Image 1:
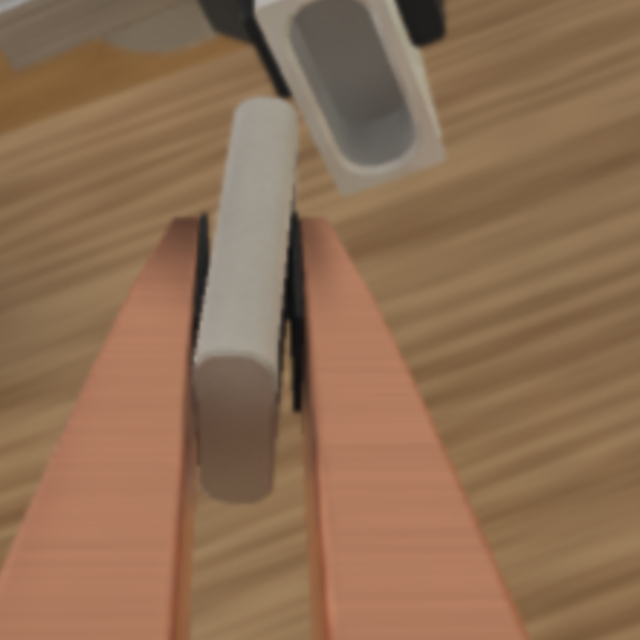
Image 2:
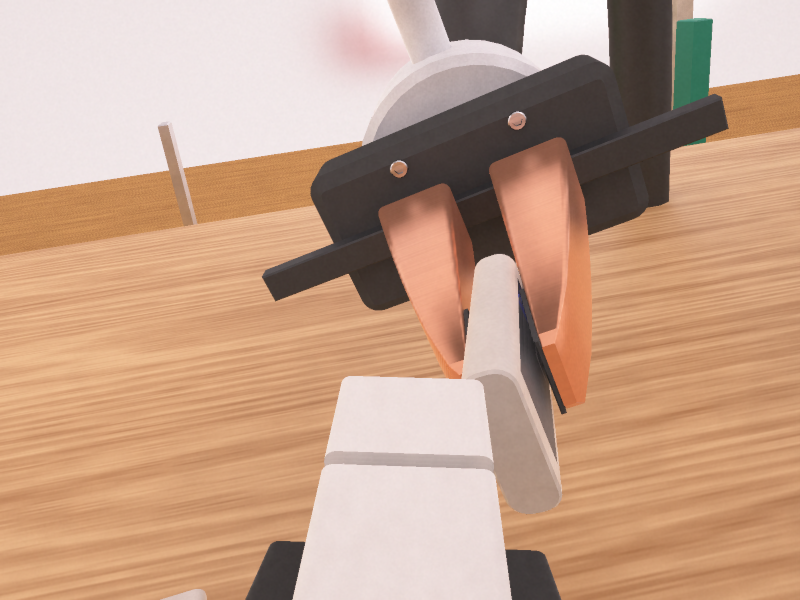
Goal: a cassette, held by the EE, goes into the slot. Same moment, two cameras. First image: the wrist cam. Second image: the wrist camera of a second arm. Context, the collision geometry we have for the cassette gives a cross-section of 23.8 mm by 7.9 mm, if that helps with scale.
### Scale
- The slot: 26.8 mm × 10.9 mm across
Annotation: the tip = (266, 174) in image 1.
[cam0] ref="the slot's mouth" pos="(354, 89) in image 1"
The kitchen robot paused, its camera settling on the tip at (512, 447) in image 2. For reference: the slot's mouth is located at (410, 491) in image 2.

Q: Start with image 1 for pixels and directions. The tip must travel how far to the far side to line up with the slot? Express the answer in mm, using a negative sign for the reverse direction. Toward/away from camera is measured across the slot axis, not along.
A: -4.8
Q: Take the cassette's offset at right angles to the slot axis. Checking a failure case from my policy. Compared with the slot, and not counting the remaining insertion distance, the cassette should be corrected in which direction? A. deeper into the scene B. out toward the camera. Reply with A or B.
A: B
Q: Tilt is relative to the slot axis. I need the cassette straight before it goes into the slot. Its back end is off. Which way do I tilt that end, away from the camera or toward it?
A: Toward the camera.
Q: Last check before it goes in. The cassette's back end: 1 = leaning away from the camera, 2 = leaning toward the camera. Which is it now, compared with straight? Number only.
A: 1
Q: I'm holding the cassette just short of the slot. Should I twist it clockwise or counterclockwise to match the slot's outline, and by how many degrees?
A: Counterclockwise, 24 degrees.
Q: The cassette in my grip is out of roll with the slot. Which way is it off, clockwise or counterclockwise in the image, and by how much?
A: Clockwise, by 24°.
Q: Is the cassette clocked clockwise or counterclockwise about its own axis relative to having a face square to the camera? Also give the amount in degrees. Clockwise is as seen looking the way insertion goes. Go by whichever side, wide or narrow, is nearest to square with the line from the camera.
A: Counterclockwise, 5 deg
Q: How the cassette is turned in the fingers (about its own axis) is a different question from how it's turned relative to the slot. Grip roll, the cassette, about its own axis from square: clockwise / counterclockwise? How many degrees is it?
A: 0 deg
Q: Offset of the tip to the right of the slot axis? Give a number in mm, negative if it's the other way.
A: -12.5
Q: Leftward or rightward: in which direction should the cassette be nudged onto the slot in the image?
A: Rightward
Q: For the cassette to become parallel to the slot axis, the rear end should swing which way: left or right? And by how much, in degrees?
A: Right, 6 deg
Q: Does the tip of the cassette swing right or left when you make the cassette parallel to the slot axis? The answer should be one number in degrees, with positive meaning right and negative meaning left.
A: -6
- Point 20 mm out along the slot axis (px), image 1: (368, 176)
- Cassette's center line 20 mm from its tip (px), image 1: (253, 279)
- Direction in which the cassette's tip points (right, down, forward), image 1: [0.07, -0.68, 0.73]
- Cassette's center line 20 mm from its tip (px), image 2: (511, 371)
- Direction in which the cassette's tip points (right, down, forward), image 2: [-0.14, 0.41, -0.90]
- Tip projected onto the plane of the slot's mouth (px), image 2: (521, 501)
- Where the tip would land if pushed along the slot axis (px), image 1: (264, 129)
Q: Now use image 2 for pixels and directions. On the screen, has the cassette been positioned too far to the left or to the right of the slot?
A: It has been positioned too far to the right.
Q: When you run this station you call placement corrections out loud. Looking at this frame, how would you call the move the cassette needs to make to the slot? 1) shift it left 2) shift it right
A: 1
